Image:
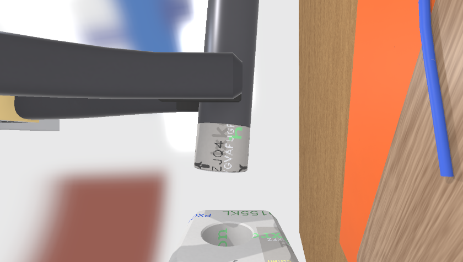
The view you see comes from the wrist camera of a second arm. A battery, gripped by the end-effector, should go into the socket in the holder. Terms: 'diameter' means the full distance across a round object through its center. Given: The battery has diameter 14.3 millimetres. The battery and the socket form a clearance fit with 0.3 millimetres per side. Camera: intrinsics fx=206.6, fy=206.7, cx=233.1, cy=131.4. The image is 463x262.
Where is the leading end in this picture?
[220, 169]
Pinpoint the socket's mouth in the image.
[227, 232]
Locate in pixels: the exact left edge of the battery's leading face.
[194, 167]
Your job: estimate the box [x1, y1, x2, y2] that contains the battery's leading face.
[193, 165, 247, 173]
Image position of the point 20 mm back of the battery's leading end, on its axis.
[226, 95]
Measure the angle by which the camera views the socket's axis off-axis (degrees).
65.2
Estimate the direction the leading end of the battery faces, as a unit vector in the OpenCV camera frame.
[-0.07, 1.00, -0.06]
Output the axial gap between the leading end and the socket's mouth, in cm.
1.94
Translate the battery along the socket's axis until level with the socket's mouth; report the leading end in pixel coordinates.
[220, 242]
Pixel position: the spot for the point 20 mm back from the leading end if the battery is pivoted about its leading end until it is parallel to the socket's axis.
[220, 94]
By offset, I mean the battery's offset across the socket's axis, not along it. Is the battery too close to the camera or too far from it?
Too close
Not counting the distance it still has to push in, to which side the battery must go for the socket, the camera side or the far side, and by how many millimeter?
To the far side, 5.7 mm.
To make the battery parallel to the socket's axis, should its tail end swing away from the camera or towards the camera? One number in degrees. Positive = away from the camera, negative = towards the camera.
-2.4
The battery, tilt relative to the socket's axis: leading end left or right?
left
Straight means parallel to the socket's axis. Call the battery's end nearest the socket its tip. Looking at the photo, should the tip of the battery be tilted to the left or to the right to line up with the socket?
To the right.
